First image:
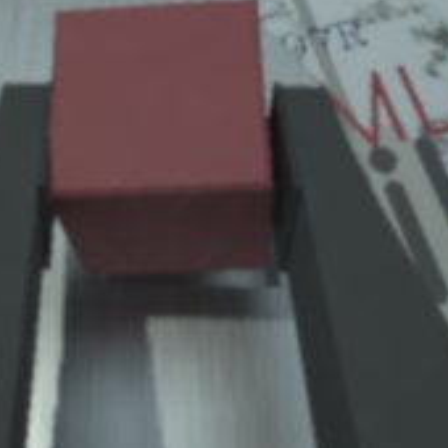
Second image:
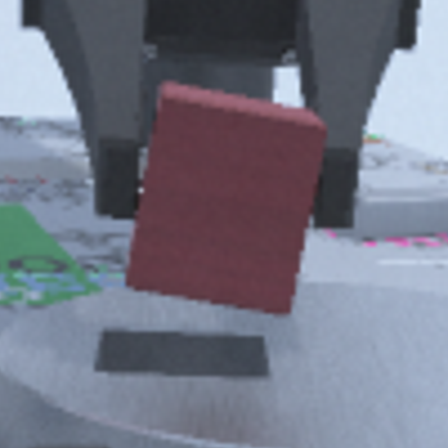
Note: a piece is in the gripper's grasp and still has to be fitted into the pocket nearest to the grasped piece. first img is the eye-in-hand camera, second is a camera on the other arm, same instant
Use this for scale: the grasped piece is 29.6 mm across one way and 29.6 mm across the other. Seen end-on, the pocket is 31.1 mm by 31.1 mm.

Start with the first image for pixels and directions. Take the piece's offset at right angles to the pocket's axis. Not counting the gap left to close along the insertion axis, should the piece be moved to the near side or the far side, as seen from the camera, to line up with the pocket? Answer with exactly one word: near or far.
far
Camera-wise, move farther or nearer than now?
Farther
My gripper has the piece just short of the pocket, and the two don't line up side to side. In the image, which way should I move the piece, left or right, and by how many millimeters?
Right, 3.0 mm
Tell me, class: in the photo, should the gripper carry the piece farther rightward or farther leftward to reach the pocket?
It should carry it farther rightward.
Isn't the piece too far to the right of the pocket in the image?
No
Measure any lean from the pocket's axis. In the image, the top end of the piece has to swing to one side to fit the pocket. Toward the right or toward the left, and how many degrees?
Toward the right, 7°
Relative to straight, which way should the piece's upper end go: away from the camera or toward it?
Its upper end should go away from the camera.
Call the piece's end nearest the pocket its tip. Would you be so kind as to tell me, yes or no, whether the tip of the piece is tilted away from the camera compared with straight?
Yes
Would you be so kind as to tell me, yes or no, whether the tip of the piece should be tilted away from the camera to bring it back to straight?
No
